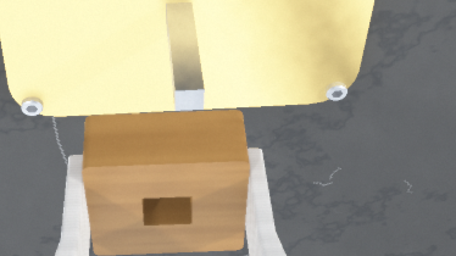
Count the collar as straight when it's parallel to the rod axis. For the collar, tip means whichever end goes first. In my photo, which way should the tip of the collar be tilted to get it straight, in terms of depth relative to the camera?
Away from the camera
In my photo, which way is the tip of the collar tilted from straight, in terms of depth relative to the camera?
Toward the camera
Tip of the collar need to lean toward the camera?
No
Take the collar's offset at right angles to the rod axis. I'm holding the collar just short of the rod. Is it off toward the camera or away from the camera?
It's off toward the camera.
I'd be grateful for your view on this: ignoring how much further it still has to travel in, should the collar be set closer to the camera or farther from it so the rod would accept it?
farther
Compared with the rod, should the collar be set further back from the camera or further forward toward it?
Further back
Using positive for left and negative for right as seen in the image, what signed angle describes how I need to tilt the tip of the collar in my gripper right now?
2.2°
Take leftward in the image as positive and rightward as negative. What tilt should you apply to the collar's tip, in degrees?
2.2°
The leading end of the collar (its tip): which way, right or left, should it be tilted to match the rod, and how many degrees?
Left, 2.2°
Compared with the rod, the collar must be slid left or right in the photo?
Right
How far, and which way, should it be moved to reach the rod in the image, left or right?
6.0 mm right
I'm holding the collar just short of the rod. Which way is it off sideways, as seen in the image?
Left.
